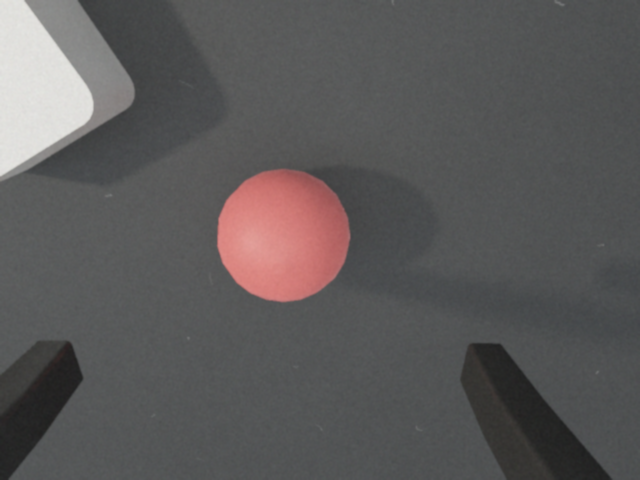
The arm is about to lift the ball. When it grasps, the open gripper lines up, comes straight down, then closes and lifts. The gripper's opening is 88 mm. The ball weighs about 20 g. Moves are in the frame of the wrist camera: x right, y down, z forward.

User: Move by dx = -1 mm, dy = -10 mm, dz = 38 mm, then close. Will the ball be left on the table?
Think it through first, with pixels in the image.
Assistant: Open fingertips: (146, 294) and (418, 296)
Their height above the table: 23 mm
Way in: clear.
The fingers overlap it by 11 mm from their tips.
They meet a corner or a slope.
That's too steep for friction to hold.
Answer: Yes.

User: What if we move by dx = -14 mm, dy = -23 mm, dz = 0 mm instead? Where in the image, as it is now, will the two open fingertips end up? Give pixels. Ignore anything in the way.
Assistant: (15, 260) and (401, 263)

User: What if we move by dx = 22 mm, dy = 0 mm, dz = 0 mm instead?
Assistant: (174, 361) and (559, 363)

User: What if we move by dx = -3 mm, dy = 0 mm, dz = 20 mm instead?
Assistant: (109, 339) and (425, 341)

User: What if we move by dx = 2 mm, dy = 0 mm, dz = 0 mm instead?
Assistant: (86, 361) and (472, 363)
